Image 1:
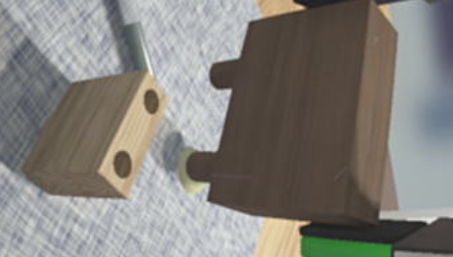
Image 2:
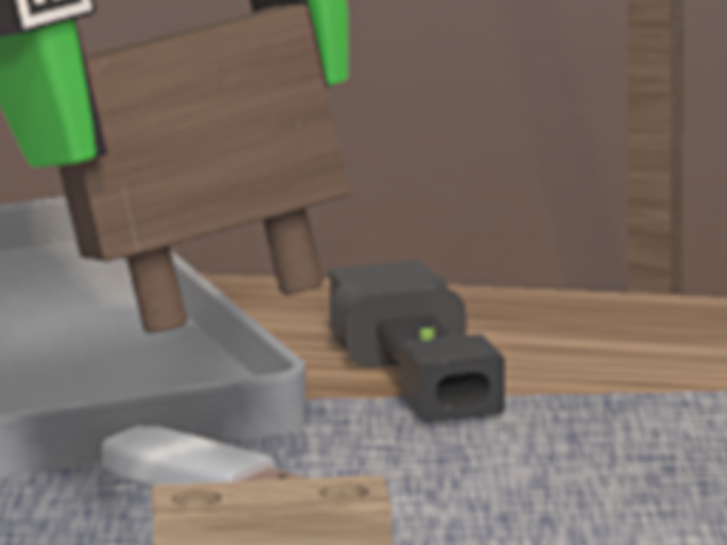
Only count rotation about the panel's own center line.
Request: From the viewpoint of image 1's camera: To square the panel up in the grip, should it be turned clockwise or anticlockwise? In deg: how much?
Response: anticlockwise, 20°
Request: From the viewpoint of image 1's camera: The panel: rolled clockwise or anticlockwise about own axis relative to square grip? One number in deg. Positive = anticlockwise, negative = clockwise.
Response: -20
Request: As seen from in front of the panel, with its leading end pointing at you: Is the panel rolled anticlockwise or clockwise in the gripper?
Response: anticlockwise
